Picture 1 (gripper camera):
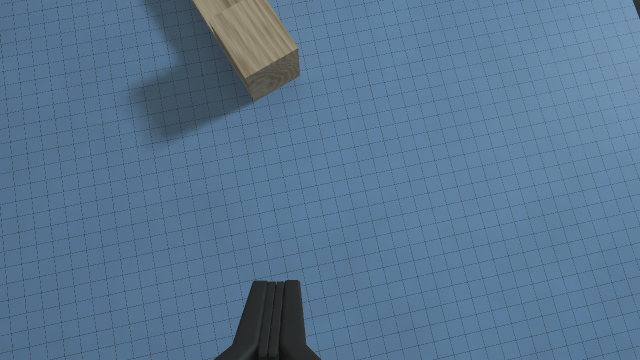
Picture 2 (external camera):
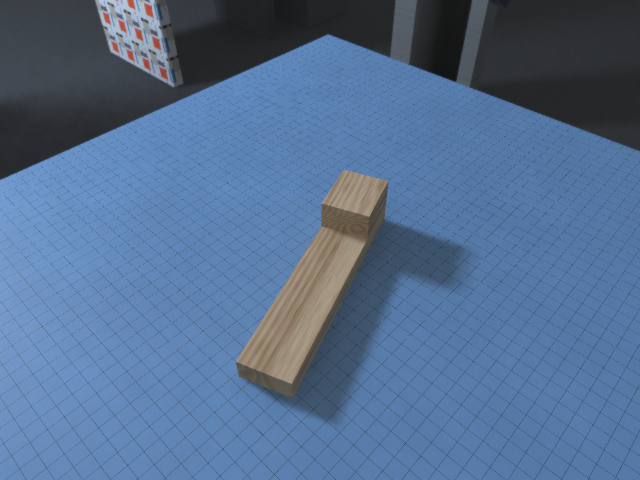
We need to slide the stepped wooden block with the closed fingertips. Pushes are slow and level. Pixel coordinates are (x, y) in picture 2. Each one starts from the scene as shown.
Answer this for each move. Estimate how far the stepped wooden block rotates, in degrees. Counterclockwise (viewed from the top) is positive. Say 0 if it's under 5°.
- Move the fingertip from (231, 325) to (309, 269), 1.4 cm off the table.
18
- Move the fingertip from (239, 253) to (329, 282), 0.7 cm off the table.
22
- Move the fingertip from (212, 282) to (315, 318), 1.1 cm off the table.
28
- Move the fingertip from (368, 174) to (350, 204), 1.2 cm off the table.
0
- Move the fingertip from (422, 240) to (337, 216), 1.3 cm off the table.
24
